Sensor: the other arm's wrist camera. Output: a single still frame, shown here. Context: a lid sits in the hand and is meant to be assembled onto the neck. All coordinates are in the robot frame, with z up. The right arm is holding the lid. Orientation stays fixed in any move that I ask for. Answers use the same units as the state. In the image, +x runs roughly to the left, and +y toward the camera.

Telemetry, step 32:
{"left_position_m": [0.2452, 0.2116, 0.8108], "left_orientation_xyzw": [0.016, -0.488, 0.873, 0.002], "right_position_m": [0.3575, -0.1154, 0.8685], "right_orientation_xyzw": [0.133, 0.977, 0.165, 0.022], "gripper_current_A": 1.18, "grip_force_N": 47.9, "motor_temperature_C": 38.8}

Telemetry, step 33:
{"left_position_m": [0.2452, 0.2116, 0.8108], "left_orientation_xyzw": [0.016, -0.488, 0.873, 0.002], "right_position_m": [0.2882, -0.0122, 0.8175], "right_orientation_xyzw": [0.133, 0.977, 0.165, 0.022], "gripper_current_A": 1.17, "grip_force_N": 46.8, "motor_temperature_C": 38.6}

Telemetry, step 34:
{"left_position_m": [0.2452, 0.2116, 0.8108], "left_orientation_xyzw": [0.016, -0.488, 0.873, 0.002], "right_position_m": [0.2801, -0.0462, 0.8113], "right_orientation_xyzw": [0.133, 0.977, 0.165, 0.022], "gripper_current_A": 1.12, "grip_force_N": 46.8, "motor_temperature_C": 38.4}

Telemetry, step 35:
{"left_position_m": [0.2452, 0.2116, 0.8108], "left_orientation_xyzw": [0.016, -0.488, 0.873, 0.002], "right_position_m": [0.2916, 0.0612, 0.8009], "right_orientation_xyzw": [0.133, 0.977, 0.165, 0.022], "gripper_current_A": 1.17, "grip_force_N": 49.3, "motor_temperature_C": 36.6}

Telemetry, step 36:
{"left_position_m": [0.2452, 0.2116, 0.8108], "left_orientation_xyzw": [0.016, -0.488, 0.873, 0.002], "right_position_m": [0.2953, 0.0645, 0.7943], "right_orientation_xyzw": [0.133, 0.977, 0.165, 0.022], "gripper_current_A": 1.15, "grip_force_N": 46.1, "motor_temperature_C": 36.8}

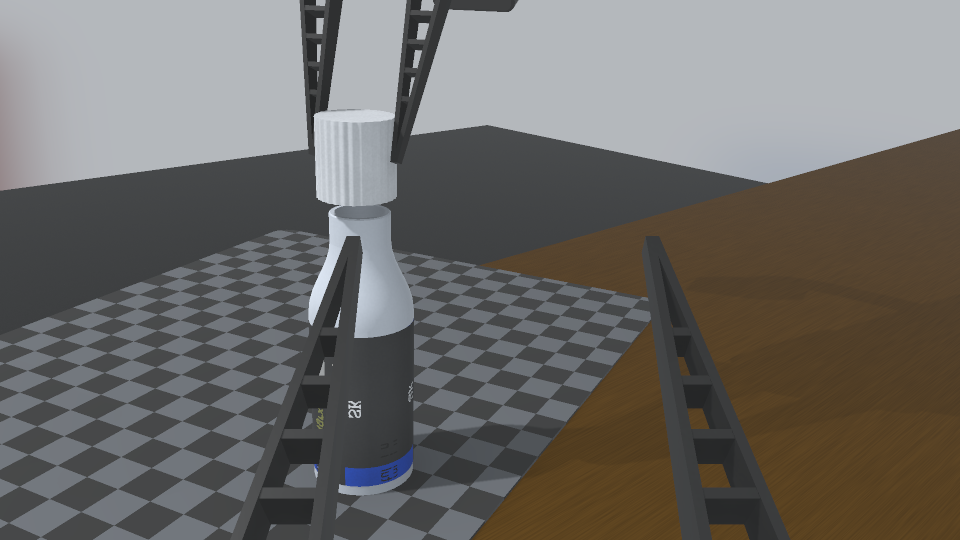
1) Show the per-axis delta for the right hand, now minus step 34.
[0.0152, 0.1107, -0.0170]
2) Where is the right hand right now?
[0.2953, 0.0645, 0.7943]
